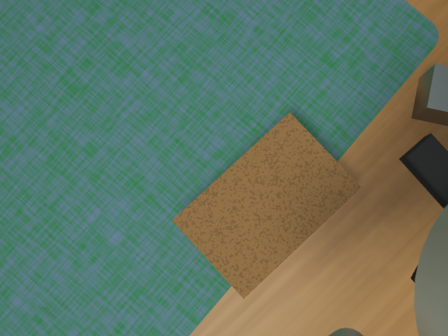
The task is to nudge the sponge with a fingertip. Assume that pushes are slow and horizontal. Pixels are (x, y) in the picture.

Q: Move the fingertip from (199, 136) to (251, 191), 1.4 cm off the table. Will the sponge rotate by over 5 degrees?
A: No
